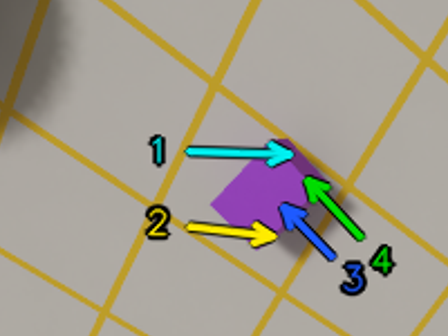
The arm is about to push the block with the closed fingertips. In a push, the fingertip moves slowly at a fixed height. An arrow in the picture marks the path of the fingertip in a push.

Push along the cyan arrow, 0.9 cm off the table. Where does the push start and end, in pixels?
From [189, 151] to [288, 154]

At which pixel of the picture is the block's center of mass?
[272, 194]

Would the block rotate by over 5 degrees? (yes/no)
yes
